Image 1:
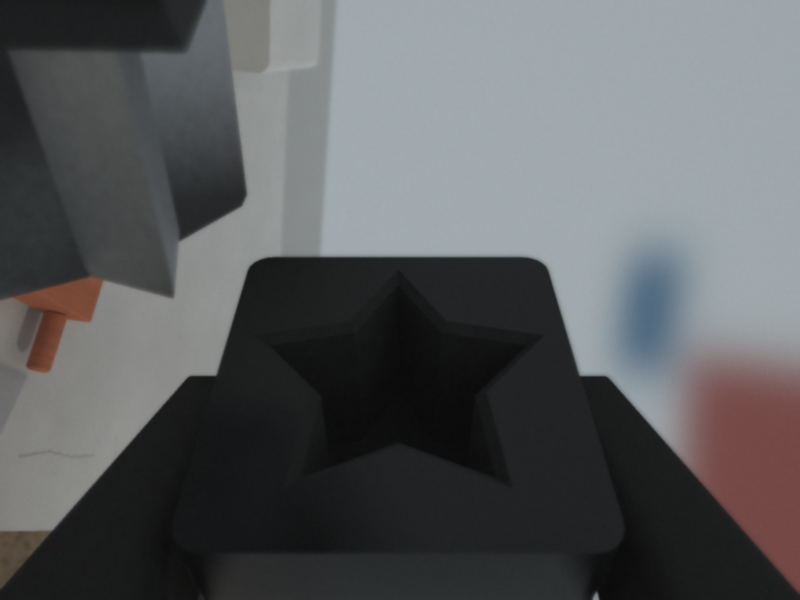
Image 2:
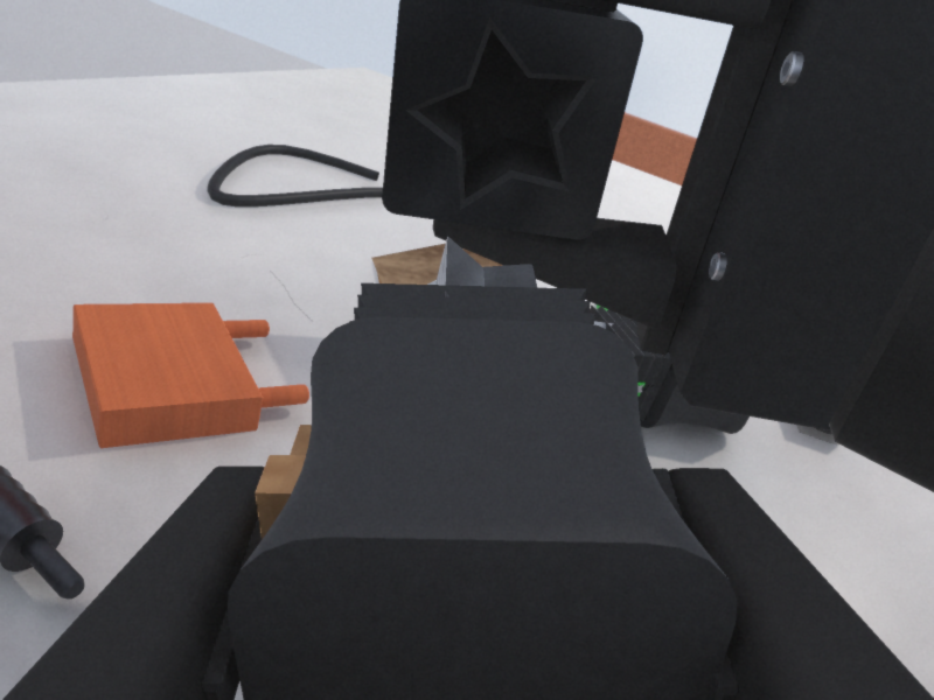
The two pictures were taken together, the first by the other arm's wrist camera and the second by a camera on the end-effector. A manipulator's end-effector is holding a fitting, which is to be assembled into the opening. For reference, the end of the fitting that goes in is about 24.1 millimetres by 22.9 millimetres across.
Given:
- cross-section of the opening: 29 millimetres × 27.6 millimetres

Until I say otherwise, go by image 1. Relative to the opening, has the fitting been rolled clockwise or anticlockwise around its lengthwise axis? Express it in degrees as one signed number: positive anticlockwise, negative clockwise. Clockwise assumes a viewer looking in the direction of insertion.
7
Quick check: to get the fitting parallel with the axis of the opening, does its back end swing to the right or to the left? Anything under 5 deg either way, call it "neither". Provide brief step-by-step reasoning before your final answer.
Tip at (109, 230)
10 mm back along its center line: (77, 127)
If it were straight, that would be at (70, 126)
The difference has a component of 7.2 px to the right
At about 13.5 px/mm, that's 7.2 / 13.5 = 0.5 mm
Its back end leans asin(0.5 / 10) = 3° that way, so its tip points to the left
Answer: neither
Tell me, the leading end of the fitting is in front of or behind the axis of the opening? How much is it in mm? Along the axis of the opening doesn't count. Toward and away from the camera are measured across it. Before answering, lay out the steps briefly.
Image 1: tip at (109, 230), opening at (398, 370)
Image 2: tip at (469, 300), opening at (504, 125)
Let g be the gap along the axis, d the offset away from image 1's camera, and s the offset to the right in image 1
s ≈ -24.5 mm
In image 1 it looks 12.6 mm out along the axis: 0.67 g + 0.71 d + 0.21 s = 12.6
In image 2 it looks -10.7 mm across the axis (right is positive): -1.0 d + 0.05 s = -10.7
Solving: g = 16.4 mm, d = 9.5 mm
Answer: Behind, 9.5 mm
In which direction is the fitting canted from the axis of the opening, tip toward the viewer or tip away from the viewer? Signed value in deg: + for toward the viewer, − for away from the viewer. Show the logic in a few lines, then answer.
Tip at (109, 230)
10 mm back along its center line: (77, 127)
If it were straight, that would be at (70, 126)
The difference has a component of 1.0 px toward the viewer
At about 5.5 px/mm, that's 1.0 / 5.5 = 0.2 mm
Its back end leans asin(0.2 / 10) = 1° that way, so its tip points away from the viewer
Answer: -1
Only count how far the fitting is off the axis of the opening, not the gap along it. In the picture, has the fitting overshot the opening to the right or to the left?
It has overshot to the left.
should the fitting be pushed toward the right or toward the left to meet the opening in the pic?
toward the right
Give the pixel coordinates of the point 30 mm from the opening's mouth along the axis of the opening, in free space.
(398, 92)
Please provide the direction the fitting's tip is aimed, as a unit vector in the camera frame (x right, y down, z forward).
[-0.06, 0.75, 0.66]
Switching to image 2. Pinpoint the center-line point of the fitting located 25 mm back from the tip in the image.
(471, 376)
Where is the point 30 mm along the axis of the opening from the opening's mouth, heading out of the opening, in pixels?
(513, 184)
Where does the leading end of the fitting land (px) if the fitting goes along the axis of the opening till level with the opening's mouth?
(469, 259)
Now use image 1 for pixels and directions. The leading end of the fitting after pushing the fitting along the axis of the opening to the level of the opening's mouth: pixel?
(156, 354)
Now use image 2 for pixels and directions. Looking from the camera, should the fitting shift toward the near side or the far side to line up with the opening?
Near side
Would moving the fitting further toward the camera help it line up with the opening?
Yes
